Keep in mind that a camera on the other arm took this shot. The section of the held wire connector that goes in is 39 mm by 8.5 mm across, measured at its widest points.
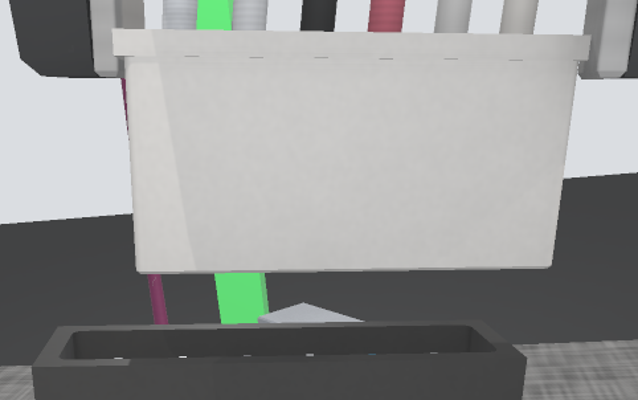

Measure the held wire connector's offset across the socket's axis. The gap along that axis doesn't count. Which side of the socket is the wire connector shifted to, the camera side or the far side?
The far side, 5.4 mm.
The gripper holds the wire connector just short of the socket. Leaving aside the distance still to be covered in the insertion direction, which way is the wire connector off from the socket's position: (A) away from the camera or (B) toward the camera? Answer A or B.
A
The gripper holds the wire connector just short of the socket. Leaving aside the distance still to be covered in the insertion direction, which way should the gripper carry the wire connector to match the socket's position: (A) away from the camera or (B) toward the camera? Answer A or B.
B
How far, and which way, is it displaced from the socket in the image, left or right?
5.8 mm right
